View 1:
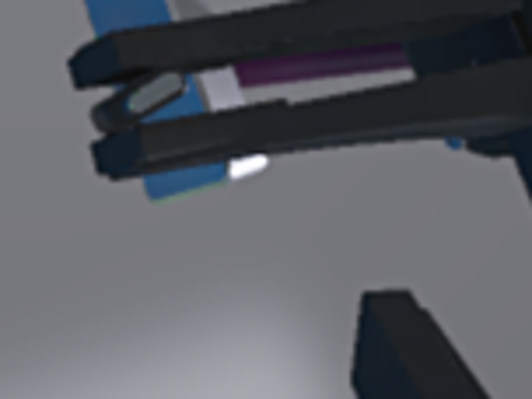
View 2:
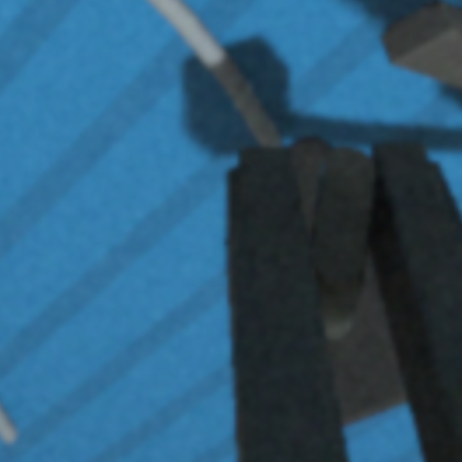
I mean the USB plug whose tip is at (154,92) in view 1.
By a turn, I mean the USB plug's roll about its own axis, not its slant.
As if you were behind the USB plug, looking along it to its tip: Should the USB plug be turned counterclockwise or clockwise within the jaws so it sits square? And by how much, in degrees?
16° counterclockwise
